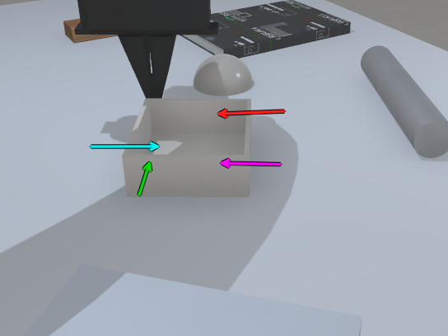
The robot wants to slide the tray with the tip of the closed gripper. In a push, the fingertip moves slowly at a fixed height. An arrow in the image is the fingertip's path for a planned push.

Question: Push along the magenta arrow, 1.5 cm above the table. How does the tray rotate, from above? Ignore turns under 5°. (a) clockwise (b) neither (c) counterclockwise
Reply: a
